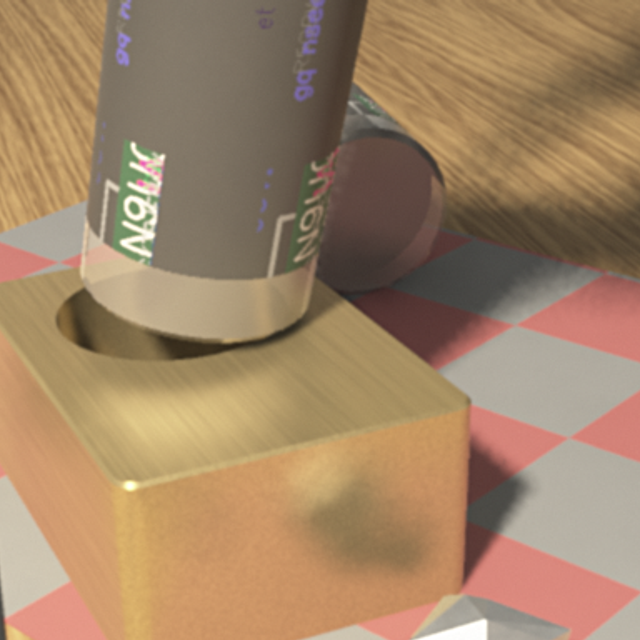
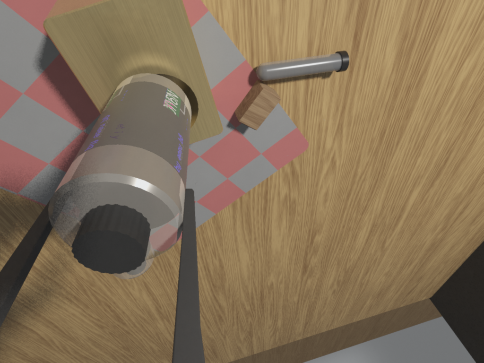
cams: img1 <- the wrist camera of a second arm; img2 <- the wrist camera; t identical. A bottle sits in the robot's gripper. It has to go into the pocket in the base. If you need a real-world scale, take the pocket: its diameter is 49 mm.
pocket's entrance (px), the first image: [171, 310]
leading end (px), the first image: [194, 290]
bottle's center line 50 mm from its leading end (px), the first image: [229, 54]
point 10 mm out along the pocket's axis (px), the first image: [168, 266]
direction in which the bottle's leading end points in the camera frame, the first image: [-0.11, 0.82, 0.56]
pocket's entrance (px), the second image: [160, 110]
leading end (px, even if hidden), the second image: [153, 110]
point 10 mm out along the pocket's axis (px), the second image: [162, 118]
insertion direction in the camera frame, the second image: [-0.26, -0.68, 0.69]
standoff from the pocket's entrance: 5.7 mm
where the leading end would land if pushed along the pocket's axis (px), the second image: [152, 105]
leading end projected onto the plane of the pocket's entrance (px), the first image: [195, 315]
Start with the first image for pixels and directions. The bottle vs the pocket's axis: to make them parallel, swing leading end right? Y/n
yes
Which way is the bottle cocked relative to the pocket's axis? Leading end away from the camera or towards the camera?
away
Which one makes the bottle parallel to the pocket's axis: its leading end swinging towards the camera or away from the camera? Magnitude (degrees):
towards, 4°
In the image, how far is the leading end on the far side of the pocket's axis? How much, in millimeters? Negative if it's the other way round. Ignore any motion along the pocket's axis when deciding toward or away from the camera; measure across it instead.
-3.3
